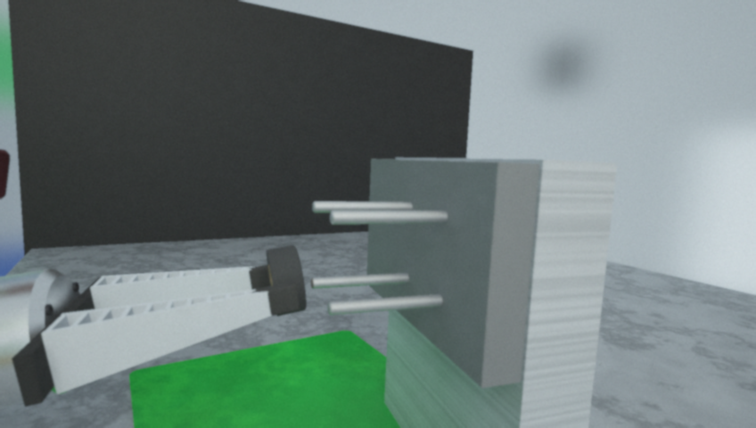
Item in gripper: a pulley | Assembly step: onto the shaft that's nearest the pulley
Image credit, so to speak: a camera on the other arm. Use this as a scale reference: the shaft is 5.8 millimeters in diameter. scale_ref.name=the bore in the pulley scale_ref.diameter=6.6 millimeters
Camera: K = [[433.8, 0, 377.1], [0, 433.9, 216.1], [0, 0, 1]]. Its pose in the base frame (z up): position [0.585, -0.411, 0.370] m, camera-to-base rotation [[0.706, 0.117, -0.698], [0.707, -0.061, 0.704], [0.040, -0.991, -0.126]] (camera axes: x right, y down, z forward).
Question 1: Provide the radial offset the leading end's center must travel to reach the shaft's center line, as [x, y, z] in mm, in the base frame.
[5.7, -2.8, -1.8]
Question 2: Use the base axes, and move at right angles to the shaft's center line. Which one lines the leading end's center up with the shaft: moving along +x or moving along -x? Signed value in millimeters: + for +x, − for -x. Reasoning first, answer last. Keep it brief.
Move toward the bottom of the picture ≈ 3.5 mm, along [0.25, -0.12, -0.96]
Move to the far side ≈ -5.6 mm, along [-0.87, 0.42, -0.28]
x: 3.5 × 0.25 + -5.6 × -0.87 = 5.7 mm
Answer: +5.7
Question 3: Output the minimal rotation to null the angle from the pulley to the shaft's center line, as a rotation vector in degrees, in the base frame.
[-8, 4, 1]
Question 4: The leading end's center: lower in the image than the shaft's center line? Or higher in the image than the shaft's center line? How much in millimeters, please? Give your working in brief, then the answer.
Leading end at (299, 277), shaft at (311, 283)
Gap along the axis ≈ 5.1 mm
Pushed straight on, it lands at (309, 276)
Its miss has a component of 6.6 px toward the top of the picture
Scale that way ≈ 1.87 px/mm
Offset = 6.6 / 1.87 = 3.5 mm
Answer: higher, 3.5 mm
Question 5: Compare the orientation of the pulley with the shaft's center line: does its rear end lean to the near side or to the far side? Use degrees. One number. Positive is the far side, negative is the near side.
+3
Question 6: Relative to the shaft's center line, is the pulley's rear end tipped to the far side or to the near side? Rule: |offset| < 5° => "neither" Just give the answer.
neither
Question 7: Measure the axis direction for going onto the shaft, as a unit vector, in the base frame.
[0.43, 0.90, 0.00]
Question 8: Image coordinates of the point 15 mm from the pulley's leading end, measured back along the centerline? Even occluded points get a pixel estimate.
(271, 282)
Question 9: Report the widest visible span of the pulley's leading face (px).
66 px
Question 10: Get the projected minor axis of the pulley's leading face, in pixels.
7 px
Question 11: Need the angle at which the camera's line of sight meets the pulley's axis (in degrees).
84°
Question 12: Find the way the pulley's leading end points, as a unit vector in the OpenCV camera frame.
[0.94, -0.15, 0.30]
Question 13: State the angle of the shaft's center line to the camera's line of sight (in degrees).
79°
